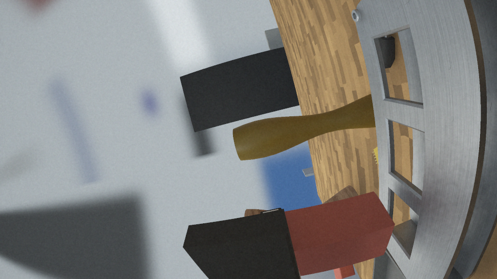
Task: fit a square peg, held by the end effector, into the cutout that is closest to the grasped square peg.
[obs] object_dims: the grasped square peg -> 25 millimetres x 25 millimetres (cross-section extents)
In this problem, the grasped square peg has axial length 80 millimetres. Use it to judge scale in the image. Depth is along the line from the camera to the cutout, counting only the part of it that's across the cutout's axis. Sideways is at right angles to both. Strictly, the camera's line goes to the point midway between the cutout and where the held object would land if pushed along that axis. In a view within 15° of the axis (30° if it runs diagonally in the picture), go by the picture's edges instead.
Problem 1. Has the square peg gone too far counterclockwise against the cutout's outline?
No
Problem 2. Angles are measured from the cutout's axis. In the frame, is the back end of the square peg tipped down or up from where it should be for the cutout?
up
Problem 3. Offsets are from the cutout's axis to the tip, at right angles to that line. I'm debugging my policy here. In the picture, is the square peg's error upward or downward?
Upward
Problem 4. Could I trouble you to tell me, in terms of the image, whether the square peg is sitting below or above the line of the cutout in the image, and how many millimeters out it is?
Above, 4.0 mm
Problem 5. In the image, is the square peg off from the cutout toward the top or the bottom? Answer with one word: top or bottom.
top
